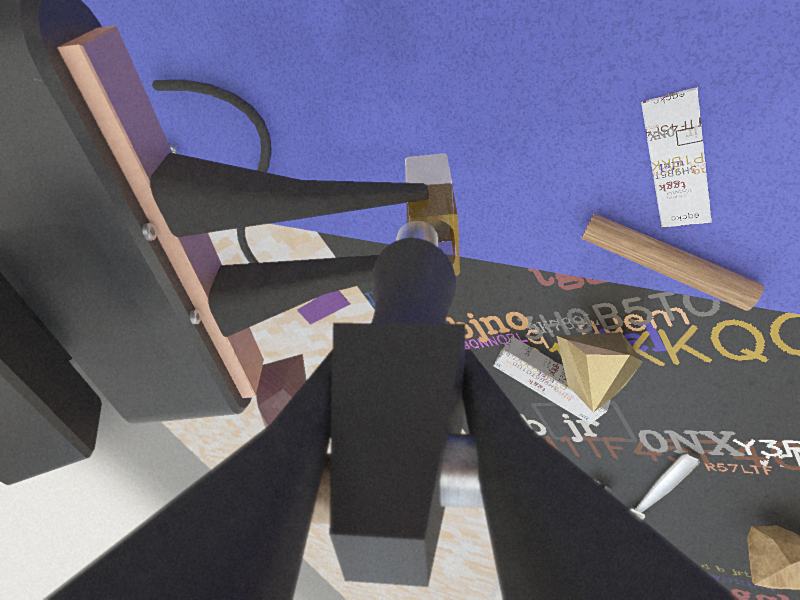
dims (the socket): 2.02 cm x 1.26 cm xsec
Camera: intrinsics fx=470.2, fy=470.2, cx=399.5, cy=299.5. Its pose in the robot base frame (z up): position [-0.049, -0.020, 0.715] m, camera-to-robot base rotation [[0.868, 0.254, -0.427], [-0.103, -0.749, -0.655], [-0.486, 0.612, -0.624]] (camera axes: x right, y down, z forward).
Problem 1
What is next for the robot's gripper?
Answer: Swing the held part's rear end 5.1° right and 3.5° to the far side, pivoting on its tip. Shift the held part 4.9 mm right and 1.1 mm to the far side. Then push it straight in.

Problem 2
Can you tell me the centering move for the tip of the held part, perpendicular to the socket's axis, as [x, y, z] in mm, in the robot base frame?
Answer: [4.3, -1.2, -2.4]

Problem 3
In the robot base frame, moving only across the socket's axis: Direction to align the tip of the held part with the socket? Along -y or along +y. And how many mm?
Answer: -y, 1.2 mm

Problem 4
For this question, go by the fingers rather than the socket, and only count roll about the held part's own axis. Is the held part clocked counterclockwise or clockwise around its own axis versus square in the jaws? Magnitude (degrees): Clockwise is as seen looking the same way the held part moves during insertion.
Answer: Counterclockwise, 4.6°

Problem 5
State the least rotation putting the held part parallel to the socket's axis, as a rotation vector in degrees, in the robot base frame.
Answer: [3, 5, -2]

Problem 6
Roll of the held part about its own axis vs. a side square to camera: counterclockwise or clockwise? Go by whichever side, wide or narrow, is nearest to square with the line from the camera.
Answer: Counterclockwise

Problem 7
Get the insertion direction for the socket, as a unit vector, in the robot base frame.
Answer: [-0.49, 0.00, -0.87]
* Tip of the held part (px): x=418, y=248
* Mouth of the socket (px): x=434, y=248
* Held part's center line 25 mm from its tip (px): x=412, y=298
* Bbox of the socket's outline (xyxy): [413, 220, 455, 273]
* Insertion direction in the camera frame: [0.00, -0.66, 0.75]
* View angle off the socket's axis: 35.1°
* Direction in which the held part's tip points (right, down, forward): [0.09, -0.62, 0.78]

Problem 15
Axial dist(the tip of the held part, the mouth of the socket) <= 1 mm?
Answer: Yes
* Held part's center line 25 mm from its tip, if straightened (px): x=421, y=302
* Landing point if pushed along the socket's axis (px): x=418, y=246
